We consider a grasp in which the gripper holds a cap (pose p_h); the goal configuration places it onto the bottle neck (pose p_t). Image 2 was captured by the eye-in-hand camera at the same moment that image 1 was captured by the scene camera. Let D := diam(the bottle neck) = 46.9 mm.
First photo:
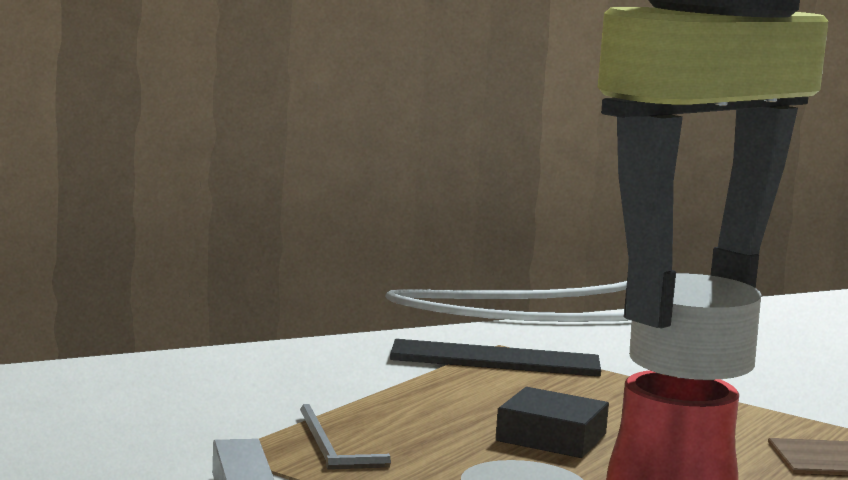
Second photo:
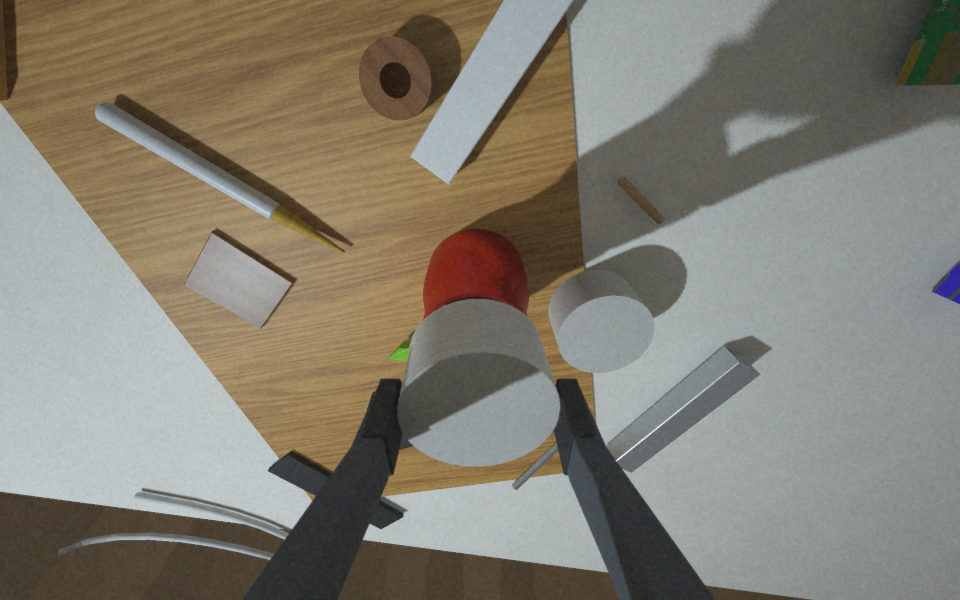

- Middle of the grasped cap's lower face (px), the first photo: (691, 359)
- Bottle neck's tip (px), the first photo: (682, 386)
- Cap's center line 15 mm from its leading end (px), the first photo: (694, 324)
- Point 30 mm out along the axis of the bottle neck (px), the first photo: (689, 315)
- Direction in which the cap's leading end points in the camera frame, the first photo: [-0.03, 0.97, 0.24]
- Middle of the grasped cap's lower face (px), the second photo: (476, 355)
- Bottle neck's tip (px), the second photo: (475, 343)
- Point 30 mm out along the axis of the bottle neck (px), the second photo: (474, 396)
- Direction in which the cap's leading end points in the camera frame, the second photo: [-0.04, -0.51, 0.86]
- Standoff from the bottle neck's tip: 12.4 mm
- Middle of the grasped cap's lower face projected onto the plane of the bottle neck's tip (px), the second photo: (476, 336)
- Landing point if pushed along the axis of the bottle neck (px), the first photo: (688, 388)
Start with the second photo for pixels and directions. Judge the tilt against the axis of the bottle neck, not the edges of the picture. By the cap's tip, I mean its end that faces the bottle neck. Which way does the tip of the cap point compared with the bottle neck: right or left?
Left
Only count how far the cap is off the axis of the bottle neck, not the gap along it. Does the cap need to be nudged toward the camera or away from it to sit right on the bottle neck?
Away from it
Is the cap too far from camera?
No
